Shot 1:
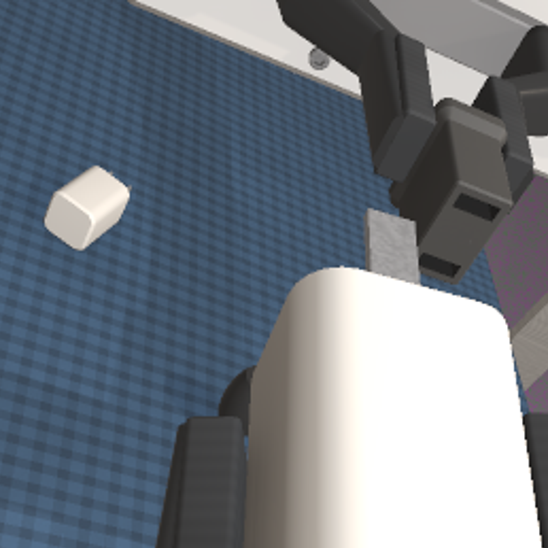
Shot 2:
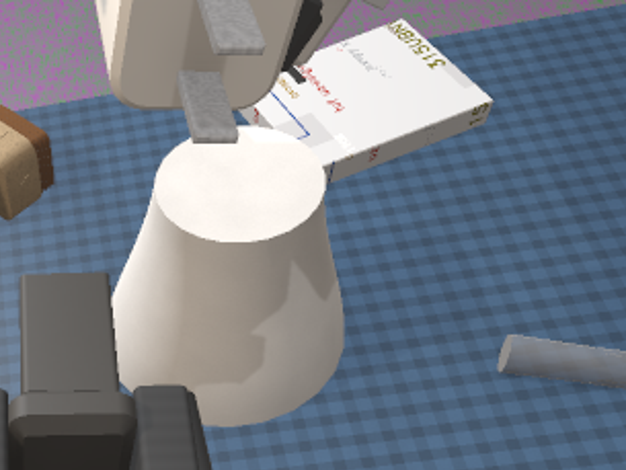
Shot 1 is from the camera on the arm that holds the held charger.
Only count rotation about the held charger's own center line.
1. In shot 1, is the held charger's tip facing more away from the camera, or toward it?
Away
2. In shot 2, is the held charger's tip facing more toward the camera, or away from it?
Toward
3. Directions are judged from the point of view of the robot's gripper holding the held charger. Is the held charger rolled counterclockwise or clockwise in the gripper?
Clockwise
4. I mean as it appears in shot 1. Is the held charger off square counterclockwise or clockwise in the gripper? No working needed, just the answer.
Clockwise
